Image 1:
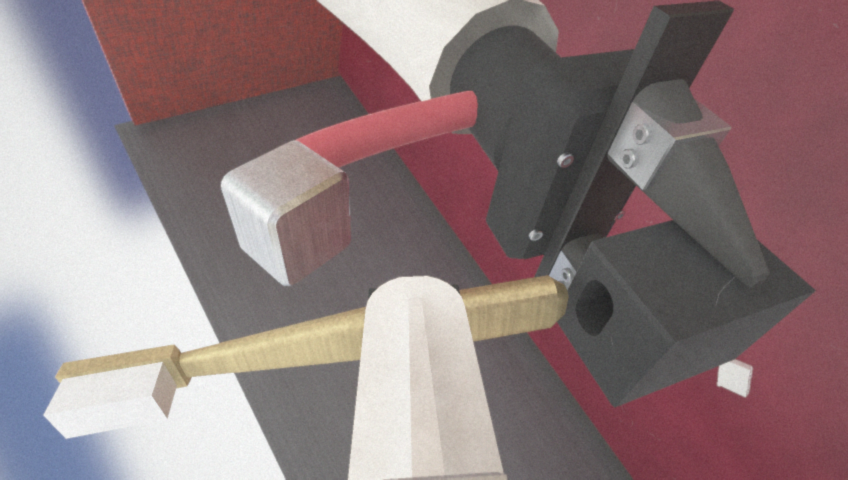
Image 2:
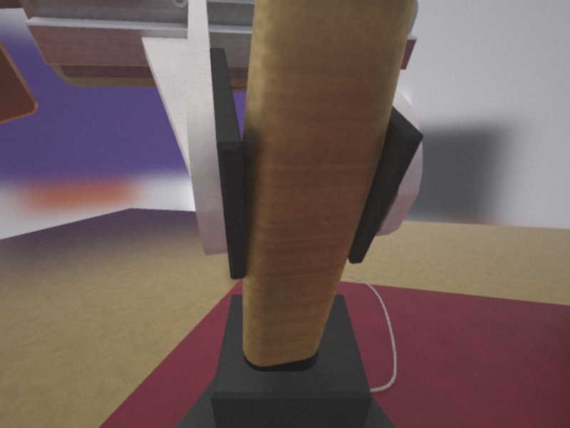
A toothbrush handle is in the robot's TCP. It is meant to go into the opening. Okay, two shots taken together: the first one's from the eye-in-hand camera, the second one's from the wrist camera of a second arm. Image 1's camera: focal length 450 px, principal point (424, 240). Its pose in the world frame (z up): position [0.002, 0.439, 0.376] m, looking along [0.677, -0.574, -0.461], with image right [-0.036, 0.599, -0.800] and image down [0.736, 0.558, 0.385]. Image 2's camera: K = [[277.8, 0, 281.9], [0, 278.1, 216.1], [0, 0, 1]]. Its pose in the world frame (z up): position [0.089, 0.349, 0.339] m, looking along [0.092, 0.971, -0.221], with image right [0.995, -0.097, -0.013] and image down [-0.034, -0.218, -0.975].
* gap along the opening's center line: 6 mm
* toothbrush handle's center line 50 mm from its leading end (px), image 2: (316, 126)
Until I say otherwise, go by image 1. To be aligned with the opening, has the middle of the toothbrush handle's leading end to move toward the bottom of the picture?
yes
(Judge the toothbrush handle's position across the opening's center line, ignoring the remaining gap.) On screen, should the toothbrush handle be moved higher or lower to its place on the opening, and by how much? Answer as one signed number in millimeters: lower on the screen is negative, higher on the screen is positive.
-5 mm
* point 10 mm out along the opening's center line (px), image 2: (281, 322)
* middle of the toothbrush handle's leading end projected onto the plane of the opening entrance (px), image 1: (582, 293)
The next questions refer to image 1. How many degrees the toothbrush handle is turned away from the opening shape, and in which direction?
12° counterclockwise
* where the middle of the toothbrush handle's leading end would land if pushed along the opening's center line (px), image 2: (279, 370)
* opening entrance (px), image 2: (280, 350)
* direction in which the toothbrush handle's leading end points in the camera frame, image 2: [-0.08, 0.79, 0.61]
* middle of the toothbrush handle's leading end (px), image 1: (562, 299)
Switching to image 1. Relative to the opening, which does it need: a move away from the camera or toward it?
toward
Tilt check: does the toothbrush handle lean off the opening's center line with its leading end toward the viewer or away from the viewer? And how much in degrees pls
toward, 8°
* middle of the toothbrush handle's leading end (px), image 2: (280, 351)
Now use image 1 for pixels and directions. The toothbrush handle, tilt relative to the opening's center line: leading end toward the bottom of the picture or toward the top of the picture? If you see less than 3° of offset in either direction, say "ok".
down
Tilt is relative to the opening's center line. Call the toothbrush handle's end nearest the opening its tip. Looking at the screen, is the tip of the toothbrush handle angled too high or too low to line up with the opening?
Too low
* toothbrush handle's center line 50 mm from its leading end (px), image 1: (376, 331)
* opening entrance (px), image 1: (593, 308)
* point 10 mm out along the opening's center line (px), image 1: (561, 318)
